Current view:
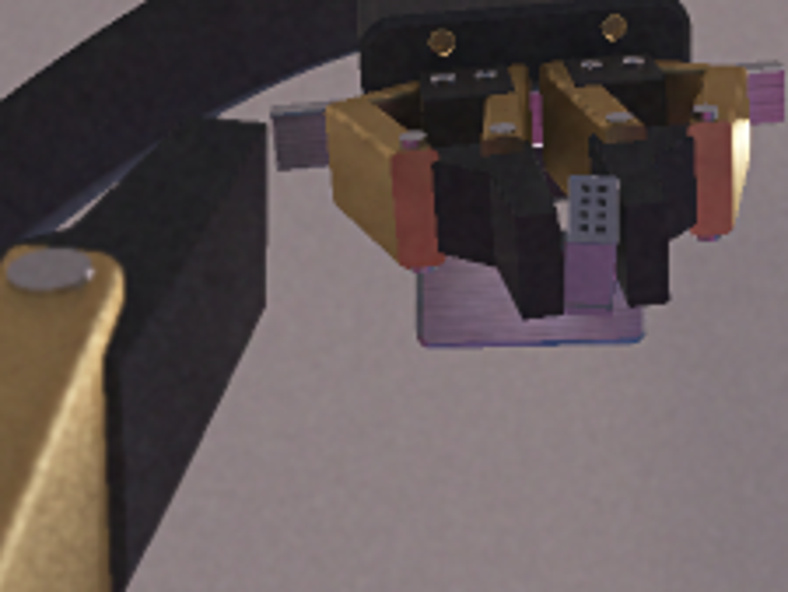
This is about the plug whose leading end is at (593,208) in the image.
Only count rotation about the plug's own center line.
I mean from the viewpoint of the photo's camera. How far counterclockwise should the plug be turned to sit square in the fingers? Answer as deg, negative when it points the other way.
12

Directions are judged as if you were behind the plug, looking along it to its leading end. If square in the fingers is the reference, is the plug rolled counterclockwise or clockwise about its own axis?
counterclockwise

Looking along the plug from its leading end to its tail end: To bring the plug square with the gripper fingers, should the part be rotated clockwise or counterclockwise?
counterclockwise
